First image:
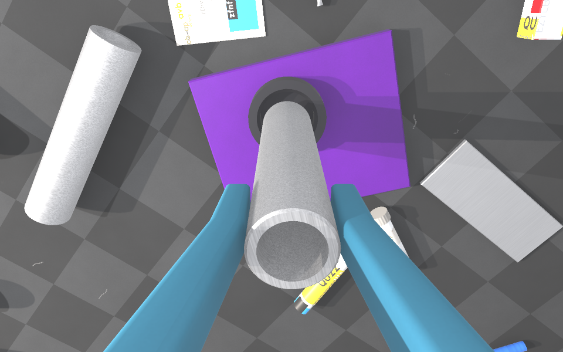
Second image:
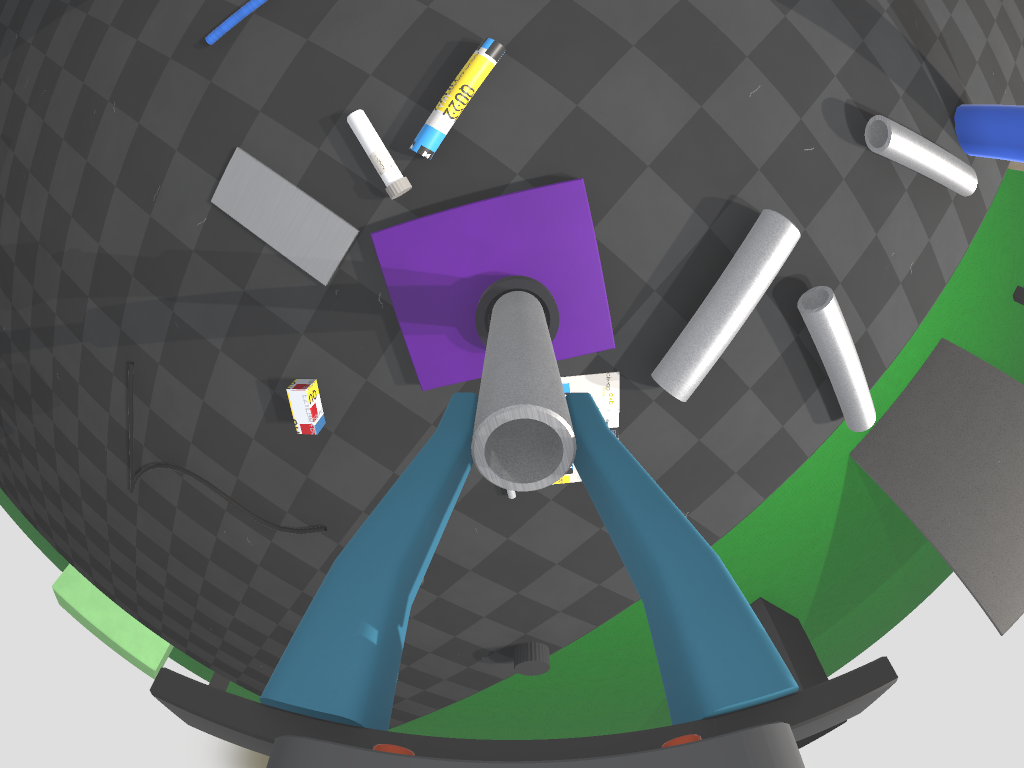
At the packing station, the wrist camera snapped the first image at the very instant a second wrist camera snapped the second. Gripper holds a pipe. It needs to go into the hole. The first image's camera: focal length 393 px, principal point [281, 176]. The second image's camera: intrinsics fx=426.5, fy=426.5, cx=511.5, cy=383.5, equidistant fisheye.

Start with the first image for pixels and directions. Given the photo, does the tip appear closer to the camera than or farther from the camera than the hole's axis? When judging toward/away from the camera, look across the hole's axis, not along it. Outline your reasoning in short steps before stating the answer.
The first image: tip at [286, 124], hole at [287, 119]
The second image: tip at [517, 316], hole at [517, 320]
Let g be the gap along the axis, d the offset away from the first image's camera, and s the offset to the right in the first image
s ≈ -0.4 mm
In the first image it looks 3.1 mm out along the axis: 0.28 g + 0.96 d = 3.1
In the second image it looks -2.3 mm out along the axis: 0.28 g - 0.96 d = -2.3
Solving: g = 1.4 mm, d = 2.8 mm
Final answer: farther

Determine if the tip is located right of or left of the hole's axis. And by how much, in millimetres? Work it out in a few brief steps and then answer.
Tip at [286, 124], hole at [287, 119]
Gap along the axis ≈ 1.5 mm
Pushed straight in, it lands at [286, 124]
Its miss has a component of 0.6 px left
Scale that way ≈ 1.67 px/mm
Offset = 0.6 / 1.67 = 0.4 mm
Final answer: 0.4 mm left

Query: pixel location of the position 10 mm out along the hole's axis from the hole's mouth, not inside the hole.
[287, 124]

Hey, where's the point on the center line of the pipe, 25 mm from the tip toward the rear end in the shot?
[287, 138]

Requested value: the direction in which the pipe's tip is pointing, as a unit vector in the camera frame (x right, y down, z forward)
[0.00, -0.41, 0.91]

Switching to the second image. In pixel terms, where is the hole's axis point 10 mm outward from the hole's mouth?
[517, 325]

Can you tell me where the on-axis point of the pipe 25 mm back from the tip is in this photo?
[518, 330]

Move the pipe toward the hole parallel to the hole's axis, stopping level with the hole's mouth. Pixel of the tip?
[517, 315]
